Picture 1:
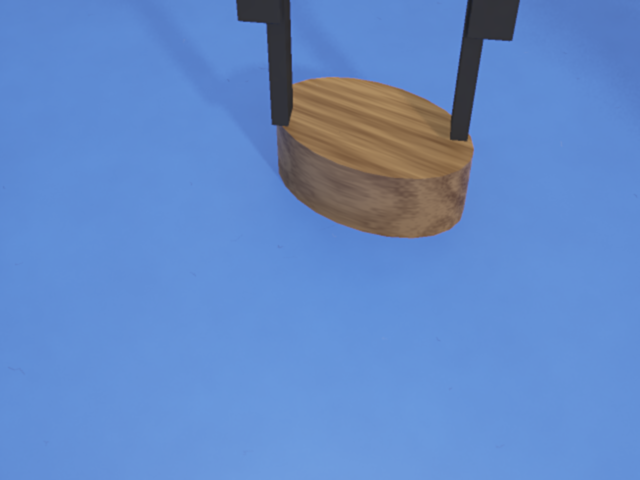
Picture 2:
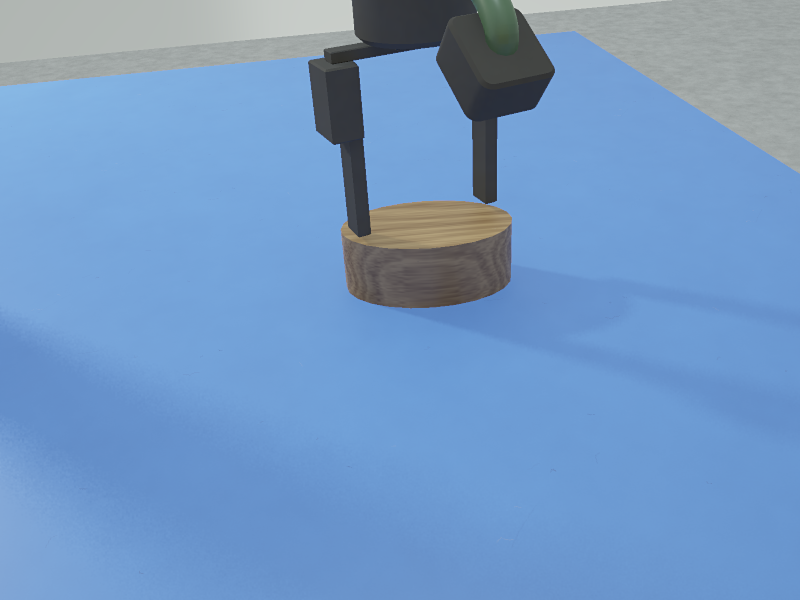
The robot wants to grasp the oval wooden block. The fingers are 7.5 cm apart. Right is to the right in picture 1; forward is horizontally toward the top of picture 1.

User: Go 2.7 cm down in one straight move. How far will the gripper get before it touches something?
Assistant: About 0.4 cm
